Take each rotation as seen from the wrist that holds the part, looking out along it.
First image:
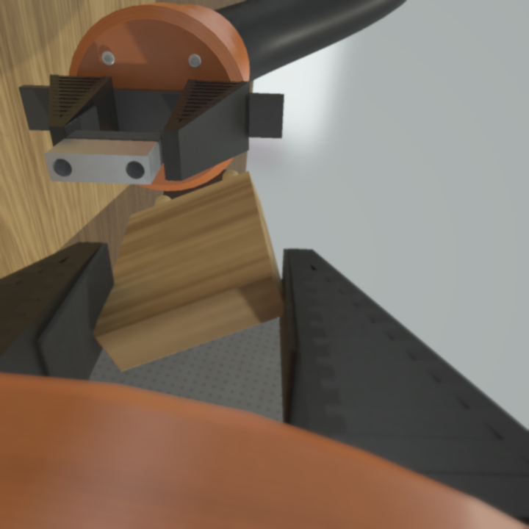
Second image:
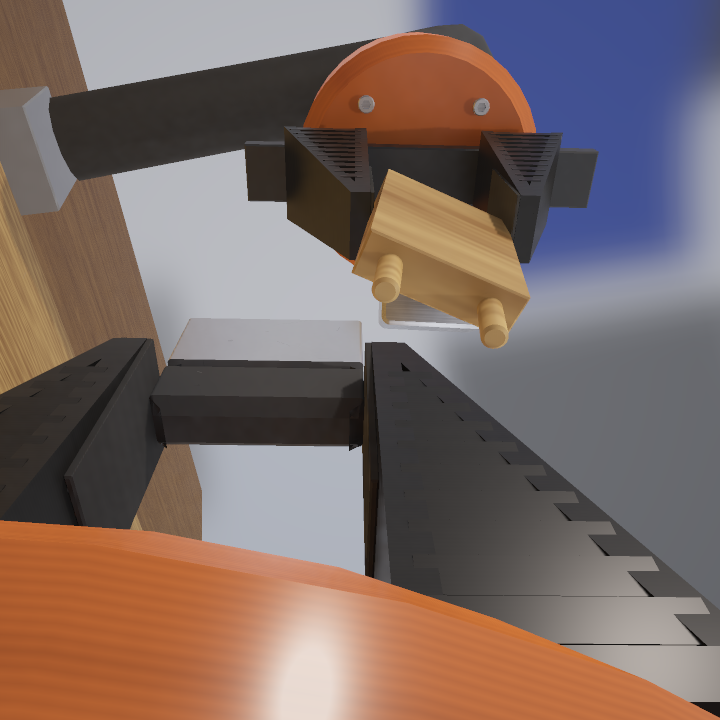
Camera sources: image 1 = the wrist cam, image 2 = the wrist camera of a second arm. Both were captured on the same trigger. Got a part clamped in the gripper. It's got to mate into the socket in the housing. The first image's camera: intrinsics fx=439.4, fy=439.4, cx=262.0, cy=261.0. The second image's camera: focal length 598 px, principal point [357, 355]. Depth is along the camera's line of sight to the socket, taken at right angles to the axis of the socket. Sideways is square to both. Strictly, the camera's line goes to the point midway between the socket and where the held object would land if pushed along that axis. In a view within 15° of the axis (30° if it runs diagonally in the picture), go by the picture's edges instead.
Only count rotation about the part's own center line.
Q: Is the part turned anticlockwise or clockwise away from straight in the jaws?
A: anticlockwise

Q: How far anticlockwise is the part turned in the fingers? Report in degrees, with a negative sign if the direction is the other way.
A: 21
